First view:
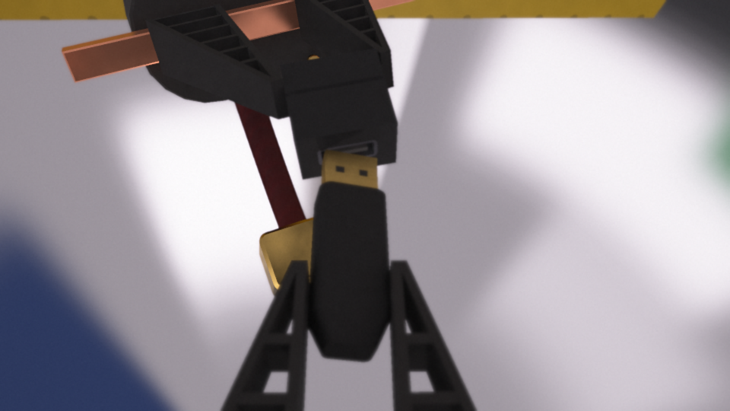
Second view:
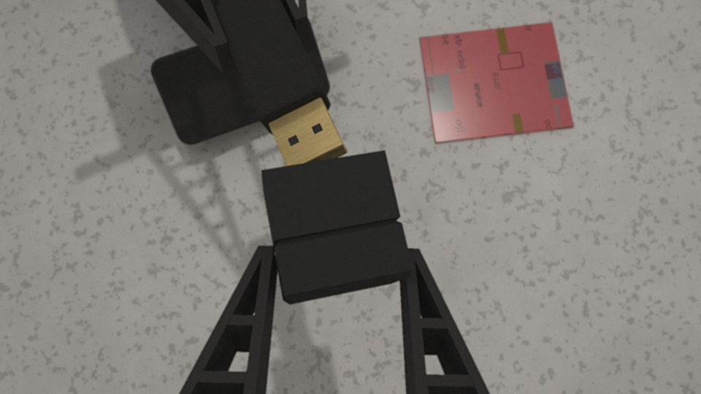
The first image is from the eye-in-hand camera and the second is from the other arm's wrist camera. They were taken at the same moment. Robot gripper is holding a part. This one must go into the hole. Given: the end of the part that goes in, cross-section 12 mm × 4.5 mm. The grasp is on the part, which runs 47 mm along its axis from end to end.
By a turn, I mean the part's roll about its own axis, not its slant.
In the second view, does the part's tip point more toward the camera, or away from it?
toward
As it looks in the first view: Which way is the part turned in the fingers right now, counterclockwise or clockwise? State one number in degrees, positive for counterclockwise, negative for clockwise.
-13.2
